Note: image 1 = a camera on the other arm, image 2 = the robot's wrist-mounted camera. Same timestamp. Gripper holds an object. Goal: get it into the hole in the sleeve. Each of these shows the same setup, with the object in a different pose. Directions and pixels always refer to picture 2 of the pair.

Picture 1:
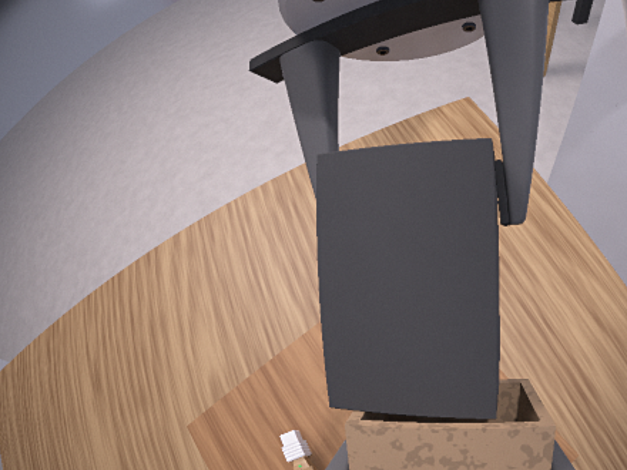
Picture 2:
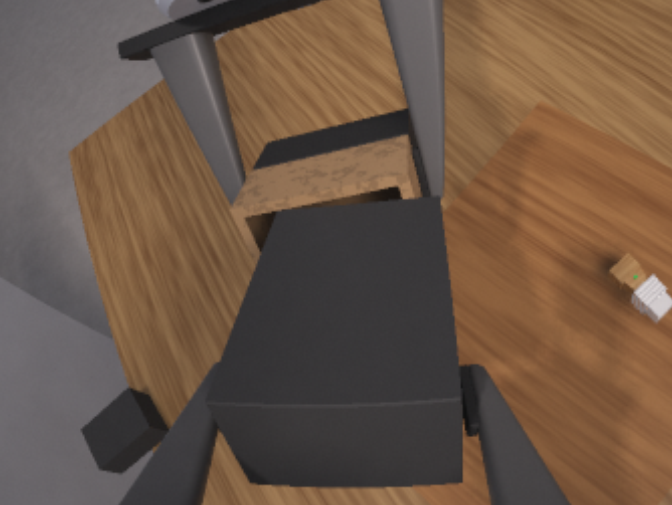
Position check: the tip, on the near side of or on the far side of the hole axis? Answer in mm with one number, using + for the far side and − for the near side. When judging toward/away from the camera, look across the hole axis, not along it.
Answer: -2.2

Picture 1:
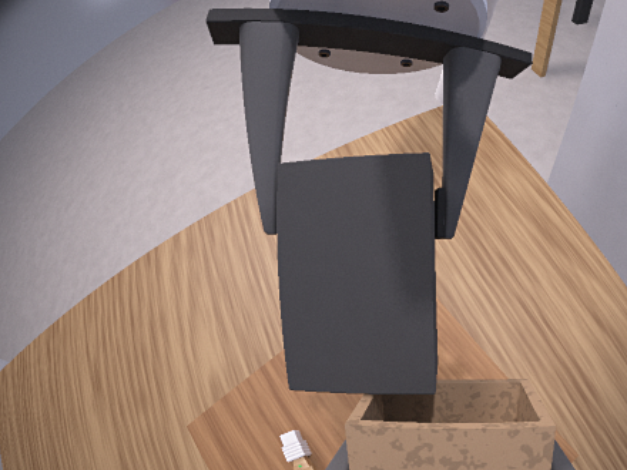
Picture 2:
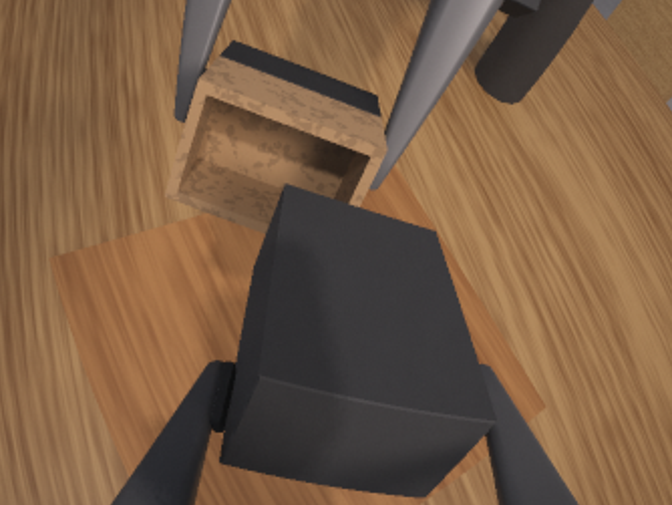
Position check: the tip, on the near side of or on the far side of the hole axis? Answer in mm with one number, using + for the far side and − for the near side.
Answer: 20.2
